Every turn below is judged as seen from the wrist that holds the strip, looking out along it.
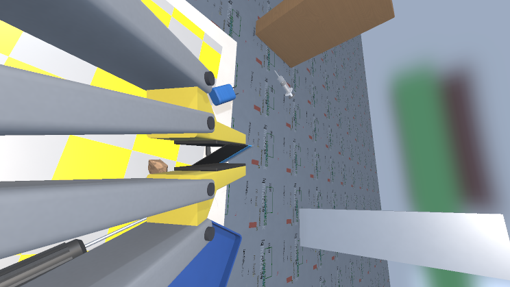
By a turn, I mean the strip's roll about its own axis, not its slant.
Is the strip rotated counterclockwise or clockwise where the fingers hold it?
Counterclockwise

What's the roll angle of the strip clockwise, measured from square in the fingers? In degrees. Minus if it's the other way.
-29
